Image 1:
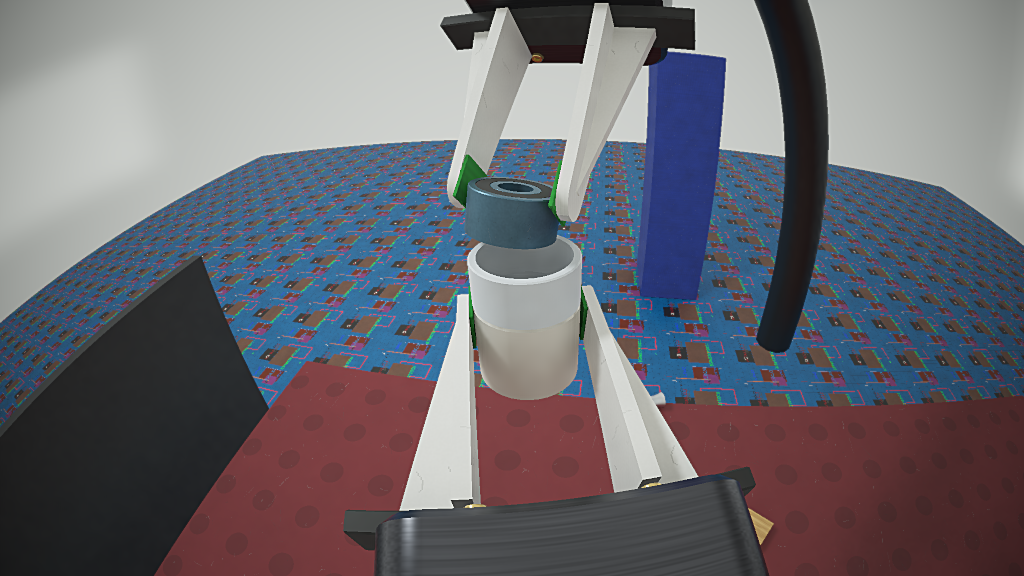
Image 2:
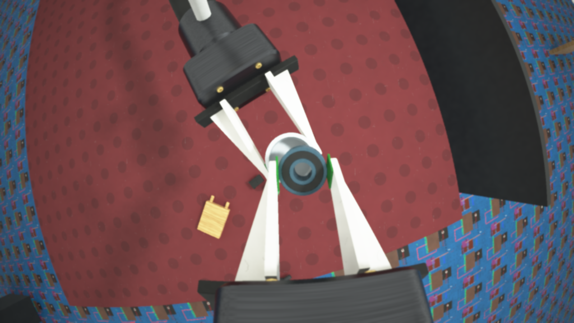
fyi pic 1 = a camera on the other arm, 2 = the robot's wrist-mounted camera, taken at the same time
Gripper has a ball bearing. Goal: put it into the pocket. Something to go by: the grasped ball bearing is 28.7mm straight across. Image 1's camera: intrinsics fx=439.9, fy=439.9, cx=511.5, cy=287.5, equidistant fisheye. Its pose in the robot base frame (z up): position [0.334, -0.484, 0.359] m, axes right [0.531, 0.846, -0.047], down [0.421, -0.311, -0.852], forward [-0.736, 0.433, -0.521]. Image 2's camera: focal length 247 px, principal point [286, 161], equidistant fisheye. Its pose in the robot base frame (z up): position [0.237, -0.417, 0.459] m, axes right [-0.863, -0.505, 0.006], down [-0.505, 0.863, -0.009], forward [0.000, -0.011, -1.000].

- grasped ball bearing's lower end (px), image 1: [510, 231]
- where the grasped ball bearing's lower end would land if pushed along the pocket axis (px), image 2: [302, 167]
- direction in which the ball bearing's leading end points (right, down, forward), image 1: [-0.11, 0.89, 0.44]
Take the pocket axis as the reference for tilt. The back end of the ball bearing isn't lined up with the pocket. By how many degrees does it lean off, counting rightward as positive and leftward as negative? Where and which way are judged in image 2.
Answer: -6°
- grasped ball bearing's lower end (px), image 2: [303, 167]
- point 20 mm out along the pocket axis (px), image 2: [292, 158]
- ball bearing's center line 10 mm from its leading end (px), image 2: [302, 170]
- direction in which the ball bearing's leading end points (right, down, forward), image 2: [0.09, -0.15, 0.98]
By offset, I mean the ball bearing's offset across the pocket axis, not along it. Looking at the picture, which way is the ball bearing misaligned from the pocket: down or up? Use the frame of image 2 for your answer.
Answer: Down
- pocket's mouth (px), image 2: [291, 158]
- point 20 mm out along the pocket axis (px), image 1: [521, 189]
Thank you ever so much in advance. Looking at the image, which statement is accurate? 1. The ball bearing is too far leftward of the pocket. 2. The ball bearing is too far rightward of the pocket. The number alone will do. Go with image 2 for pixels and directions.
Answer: 2
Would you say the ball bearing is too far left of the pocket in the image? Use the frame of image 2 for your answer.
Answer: No
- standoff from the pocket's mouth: 3.6 mm
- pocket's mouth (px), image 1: [524, 254]
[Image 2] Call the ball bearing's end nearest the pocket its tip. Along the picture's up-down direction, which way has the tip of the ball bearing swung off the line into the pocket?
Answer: Upward
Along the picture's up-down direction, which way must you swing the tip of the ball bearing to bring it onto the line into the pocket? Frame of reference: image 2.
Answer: Downward
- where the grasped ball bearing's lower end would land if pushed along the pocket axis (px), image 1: [511, 242]
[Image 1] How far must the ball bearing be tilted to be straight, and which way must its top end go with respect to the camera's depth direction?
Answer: 5 degrees, top end toward the camera
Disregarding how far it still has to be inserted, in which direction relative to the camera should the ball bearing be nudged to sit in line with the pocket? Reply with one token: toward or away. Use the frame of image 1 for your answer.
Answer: toward
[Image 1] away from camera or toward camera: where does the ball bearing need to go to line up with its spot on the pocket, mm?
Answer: toward camera, 8.4 mm
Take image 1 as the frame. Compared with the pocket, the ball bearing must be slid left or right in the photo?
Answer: Right
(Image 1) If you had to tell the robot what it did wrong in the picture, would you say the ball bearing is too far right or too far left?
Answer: I'd say it's too far left.
